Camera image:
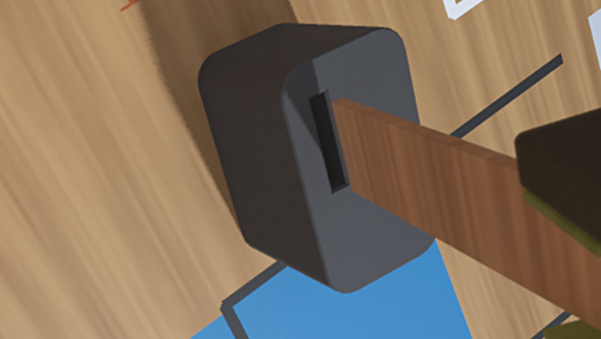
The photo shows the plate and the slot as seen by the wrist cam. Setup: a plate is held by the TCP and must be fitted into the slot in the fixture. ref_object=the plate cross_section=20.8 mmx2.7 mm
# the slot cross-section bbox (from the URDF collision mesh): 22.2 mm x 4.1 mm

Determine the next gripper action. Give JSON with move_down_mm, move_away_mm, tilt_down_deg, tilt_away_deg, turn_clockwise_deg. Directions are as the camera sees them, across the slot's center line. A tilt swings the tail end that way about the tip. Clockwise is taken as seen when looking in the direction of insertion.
{"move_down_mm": 0.3, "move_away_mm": -0.5, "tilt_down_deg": -6, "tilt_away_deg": 8, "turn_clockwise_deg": 0}
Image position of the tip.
(347, 145)
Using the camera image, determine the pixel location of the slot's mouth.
(329, 142)
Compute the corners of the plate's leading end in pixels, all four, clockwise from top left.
(330, 102), (342, 97), (363, 186), (351, 190)
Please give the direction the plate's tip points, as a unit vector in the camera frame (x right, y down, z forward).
[-0.21, -0.32, 0.93]
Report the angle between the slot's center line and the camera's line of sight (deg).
38
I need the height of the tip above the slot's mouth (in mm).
5.4
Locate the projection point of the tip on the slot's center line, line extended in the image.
(344, 146)
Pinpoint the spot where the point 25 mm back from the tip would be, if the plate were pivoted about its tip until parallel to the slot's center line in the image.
(432, 166)
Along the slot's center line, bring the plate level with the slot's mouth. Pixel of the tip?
(331, 141)
